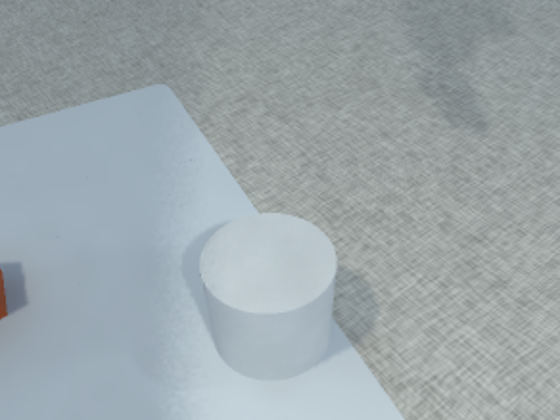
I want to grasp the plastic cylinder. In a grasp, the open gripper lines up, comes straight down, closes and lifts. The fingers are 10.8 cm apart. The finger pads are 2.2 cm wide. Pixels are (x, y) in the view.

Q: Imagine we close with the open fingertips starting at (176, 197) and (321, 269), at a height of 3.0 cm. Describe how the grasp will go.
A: A finger hits the plastic cylinder on the way in.
